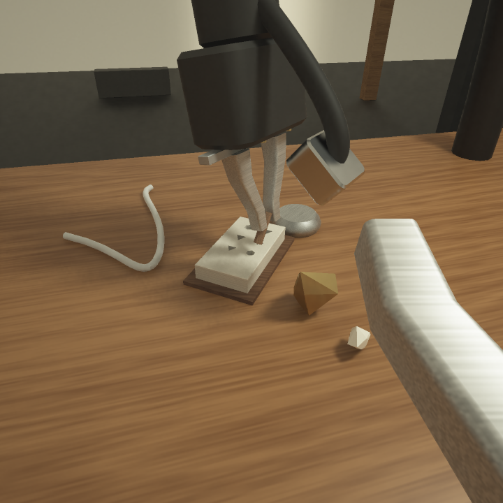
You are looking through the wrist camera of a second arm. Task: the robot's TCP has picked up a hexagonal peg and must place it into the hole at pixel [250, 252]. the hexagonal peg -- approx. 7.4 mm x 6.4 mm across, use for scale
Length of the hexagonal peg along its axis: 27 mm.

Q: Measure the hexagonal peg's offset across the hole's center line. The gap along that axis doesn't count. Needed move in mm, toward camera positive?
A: -2.7 mm
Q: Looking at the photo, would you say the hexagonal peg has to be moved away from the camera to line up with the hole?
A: Yes
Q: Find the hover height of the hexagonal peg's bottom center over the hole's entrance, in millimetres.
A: 11.5 mm
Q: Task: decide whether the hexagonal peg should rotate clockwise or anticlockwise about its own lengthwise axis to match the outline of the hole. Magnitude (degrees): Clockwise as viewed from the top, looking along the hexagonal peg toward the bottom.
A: Hard to tell from this view: probably between 30 degrees clockwise and 18 degrees anticlockwise. I'd look again from closer, or from another side.
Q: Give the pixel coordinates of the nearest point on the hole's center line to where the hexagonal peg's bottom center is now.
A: (250, 241)
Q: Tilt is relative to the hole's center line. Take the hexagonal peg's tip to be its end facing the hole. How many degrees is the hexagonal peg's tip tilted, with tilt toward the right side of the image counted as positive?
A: -17°
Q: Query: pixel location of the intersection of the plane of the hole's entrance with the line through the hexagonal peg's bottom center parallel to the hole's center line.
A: (257, 254)
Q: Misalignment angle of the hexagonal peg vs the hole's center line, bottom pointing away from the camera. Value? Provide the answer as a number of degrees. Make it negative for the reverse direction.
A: -28
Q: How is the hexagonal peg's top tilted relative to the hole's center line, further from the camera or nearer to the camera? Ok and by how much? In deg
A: further, 28 degrees
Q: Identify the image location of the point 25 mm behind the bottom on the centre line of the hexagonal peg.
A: (267, 214)
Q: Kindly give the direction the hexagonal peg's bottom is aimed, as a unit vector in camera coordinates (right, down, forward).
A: [-0.31, 0.94, 0.11]
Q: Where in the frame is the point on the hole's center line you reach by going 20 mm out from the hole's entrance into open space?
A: (250, 232)
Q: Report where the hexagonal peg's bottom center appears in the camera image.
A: (257, 243)
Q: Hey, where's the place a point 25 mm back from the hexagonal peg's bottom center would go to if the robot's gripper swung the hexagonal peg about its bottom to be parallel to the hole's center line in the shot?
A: (258, 217)
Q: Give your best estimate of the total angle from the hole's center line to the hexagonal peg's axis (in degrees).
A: 32 degrees
